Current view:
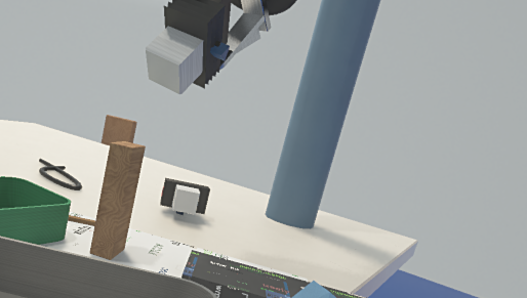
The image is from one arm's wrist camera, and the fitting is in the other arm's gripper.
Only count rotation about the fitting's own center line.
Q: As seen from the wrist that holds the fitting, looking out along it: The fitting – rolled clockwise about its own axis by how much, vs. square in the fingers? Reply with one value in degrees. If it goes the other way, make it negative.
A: -16
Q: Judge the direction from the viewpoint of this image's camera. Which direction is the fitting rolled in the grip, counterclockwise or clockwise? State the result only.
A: Clockwise
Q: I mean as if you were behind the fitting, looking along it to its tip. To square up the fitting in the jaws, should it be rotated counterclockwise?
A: No
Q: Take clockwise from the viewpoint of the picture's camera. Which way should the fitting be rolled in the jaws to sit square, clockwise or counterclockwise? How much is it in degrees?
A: 16° counterclockwise
